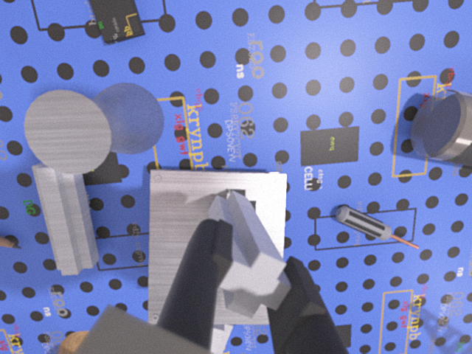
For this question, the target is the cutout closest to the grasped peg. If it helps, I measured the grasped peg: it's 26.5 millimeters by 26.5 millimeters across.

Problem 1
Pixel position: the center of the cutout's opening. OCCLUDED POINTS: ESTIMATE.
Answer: [235, 209]

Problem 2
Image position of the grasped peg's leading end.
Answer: [230, 210]

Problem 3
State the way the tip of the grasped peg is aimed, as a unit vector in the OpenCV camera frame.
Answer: [-0.14, -0.24, 0.96]

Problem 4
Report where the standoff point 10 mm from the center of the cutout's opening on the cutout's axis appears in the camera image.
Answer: [236, 212]

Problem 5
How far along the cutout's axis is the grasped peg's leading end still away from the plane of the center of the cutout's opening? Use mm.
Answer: Unclear from nearly end-on: about 0 to 9 mm. A side view would help.

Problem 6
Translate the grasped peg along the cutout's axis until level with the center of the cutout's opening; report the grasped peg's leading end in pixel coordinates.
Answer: [230, 210]

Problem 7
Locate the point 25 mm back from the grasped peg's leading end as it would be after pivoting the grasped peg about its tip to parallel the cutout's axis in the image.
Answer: [231, 218]

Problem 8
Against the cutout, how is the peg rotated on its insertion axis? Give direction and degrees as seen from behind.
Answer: Clockwise 27°

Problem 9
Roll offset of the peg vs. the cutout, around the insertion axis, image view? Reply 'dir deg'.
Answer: cw 27

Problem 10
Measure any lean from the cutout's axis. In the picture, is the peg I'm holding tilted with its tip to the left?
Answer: Yes

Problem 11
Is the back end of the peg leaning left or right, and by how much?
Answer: Right, 5°

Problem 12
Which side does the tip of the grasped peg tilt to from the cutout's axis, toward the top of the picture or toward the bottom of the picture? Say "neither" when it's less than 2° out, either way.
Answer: Up

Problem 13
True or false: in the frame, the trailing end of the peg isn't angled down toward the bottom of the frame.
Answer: False
